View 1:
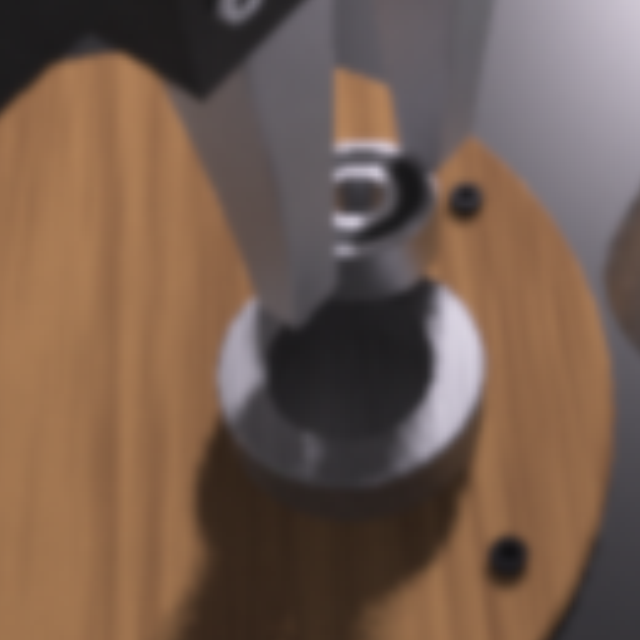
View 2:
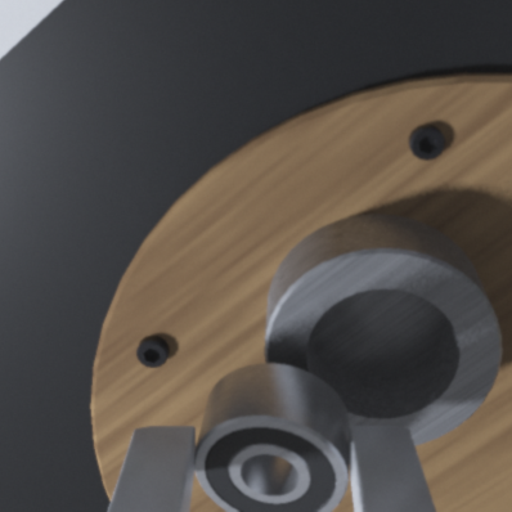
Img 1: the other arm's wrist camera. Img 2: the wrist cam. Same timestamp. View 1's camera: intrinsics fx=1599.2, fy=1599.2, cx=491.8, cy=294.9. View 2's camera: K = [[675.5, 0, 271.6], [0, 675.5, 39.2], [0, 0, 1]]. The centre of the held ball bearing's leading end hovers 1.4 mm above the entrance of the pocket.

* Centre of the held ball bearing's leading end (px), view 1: (362, 242)
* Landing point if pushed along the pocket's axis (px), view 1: (363, 249)
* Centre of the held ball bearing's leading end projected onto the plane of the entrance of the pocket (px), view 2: (277, 409)

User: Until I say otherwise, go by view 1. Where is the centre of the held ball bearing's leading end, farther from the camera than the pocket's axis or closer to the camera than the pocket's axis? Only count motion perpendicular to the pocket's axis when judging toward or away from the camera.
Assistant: Farther

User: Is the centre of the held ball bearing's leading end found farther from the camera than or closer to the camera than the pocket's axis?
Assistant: Farther
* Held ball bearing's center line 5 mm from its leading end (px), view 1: (357, 210)
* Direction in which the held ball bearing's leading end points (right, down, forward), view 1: [0.05, 0.66, 0.75]
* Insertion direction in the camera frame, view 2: [0.03, -0.25, 0.97]
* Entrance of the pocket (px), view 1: (350, 365)
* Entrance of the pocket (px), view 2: (382, 355)
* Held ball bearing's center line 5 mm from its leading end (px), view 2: (272, 456)

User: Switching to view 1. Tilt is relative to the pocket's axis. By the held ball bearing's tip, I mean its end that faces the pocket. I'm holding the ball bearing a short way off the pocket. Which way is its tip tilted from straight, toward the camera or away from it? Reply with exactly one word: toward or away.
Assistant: toward

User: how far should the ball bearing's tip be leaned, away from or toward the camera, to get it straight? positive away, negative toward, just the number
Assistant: +8°
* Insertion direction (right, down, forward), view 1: [0.01, 0.55, 0.83]
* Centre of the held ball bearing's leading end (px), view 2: (276, 418)
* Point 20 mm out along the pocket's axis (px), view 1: (333, 257)

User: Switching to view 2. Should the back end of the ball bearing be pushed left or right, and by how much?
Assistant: Right, 5°

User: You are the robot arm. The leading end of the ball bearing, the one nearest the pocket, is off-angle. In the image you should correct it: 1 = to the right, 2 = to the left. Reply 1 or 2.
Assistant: 2
